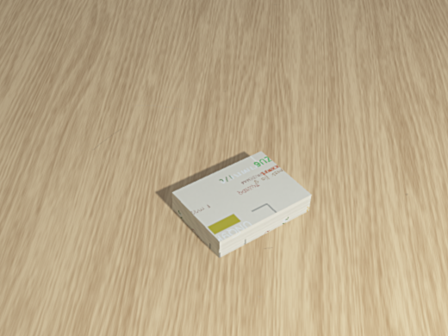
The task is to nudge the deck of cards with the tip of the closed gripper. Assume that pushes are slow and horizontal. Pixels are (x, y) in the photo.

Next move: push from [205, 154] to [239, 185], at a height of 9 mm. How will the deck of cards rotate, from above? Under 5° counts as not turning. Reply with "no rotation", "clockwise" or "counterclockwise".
clockwise
